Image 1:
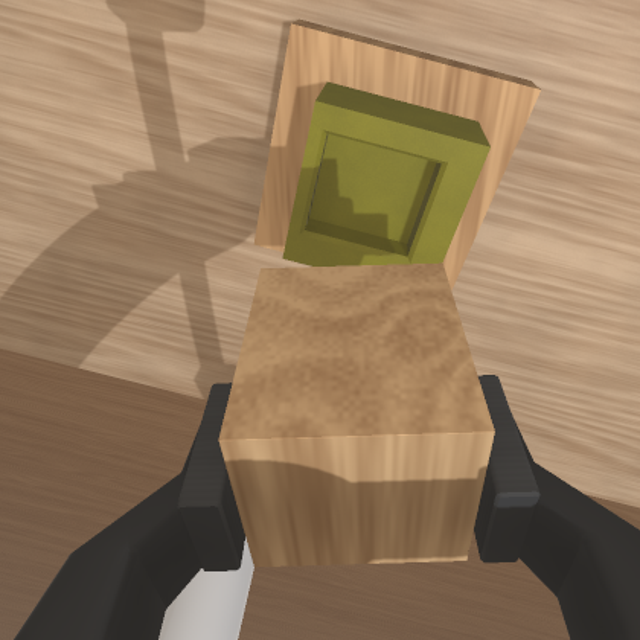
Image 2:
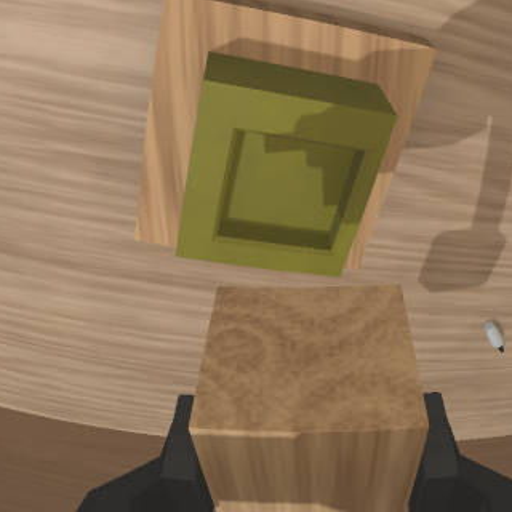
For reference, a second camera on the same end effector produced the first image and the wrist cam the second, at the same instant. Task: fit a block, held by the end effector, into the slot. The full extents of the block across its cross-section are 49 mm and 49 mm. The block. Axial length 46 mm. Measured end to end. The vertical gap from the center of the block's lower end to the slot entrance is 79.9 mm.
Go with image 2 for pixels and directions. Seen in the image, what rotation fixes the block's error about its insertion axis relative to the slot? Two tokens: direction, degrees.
clockwise 15
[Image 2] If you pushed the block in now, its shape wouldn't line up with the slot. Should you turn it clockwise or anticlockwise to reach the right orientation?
Turn it clockwise.
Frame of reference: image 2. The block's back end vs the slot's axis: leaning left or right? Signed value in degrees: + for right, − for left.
-6
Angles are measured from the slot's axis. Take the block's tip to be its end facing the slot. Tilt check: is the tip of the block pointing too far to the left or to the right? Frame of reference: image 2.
right
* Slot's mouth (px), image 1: [369, 200]
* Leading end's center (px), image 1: [353, 330]
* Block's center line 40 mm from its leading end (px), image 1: [357, 474]
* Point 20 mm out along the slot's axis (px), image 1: [366, 224]
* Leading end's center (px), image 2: [310, 348]
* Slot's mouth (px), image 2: [288, 198]
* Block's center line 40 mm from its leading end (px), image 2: [310, 463]
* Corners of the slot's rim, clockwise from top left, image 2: [238, 132], [365, 153], [332, 253], [216, 238]
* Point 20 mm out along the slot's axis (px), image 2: [293, 227]
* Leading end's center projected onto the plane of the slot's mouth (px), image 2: [287, 198]
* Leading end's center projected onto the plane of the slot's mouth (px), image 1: [370, 200]
